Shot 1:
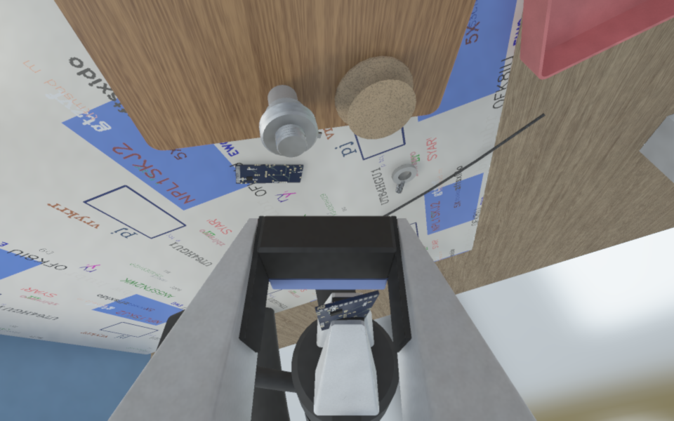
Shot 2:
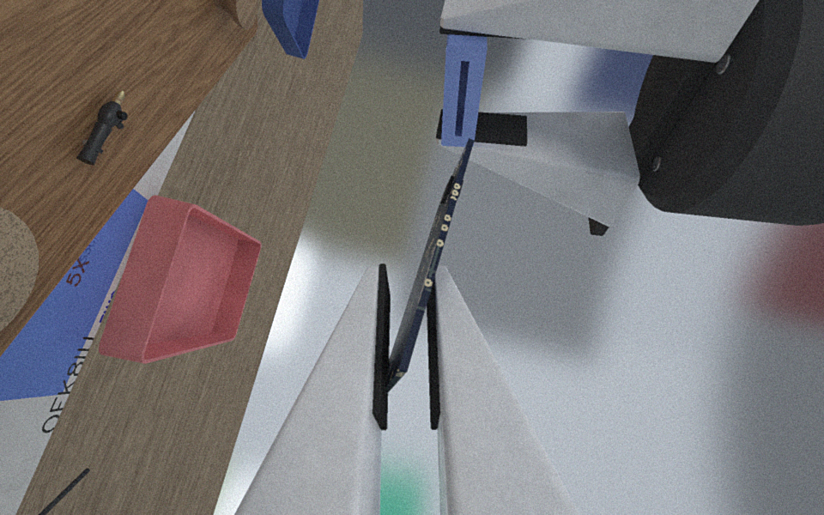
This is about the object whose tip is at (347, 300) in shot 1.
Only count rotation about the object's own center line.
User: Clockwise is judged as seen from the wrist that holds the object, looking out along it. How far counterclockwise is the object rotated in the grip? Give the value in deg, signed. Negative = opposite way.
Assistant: -15
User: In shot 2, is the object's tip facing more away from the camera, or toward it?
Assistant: Away
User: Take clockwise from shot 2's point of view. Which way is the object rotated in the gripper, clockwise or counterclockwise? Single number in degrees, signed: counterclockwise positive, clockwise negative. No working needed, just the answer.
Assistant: -15
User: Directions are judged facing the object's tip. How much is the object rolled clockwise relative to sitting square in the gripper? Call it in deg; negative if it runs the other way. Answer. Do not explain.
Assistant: -15
